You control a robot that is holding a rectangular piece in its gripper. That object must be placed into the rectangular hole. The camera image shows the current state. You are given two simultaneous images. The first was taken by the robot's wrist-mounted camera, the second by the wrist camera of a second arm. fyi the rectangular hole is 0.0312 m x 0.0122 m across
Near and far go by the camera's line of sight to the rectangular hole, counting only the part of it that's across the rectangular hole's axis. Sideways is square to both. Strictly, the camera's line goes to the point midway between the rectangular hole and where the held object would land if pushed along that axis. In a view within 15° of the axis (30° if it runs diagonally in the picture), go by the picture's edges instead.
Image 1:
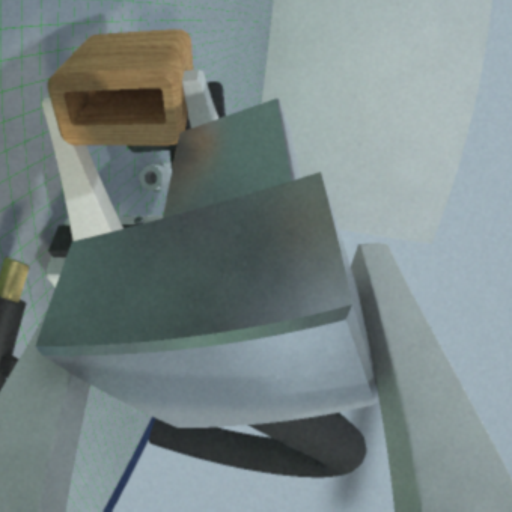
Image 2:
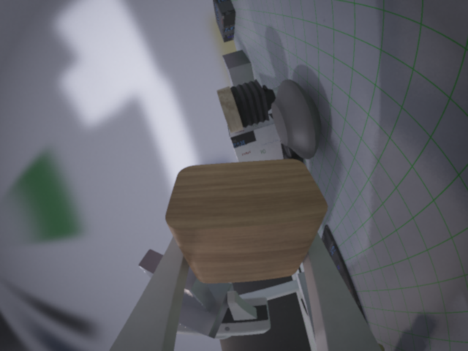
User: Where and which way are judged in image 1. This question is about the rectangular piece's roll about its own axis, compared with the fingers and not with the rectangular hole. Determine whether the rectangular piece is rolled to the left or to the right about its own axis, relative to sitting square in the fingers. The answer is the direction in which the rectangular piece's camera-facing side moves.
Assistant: Left

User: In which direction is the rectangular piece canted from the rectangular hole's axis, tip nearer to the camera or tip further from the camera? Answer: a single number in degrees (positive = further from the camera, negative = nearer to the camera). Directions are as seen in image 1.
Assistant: -1.4

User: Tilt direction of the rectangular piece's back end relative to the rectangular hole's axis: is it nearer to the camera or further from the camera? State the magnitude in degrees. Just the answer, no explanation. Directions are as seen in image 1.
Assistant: Further, 1.4°

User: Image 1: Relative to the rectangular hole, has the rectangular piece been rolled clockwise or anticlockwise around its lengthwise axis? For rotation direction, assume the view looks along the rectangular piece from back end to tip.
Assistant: Anticlockwise

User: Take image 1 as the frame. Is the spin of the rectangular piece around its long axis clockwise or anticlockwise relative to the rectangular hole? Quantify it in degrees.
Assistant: Anticlockwise, 21.8°
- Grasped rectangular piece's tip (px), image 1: (234, 131)
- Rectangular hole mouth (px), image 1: (113, 107)
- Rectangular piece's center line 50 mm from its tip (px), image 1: (234, 281)
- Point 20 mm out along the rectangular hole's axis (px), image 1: (94, 145)
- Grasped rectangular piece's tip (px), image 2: (167, 268)
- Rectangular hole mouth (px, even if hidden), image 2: (243, 251)
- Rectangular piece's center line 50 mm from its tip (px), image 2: (192, 298)
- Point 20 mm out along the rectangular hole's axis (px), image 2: (244, 269)
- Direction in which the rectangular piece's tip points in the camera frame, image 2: [-0.05, -0.82, -0.57]
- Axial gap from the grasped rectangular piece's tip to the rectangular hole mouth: 5.5 mm
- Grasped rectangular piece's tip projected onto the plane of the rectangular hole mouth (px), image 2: (163, 263)
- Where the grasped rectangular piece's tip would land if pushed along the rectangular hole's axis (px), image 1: (234, 121)

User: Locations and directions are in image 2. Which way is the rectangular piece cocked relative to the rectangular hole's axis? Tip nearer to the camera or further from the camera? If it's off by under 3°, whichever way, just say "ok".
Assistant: ok

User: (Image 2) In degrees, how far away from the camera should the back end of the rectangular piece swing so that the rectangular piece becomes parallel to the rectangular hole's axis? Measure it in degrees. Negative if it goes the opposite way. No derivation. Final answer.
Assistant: 1.4
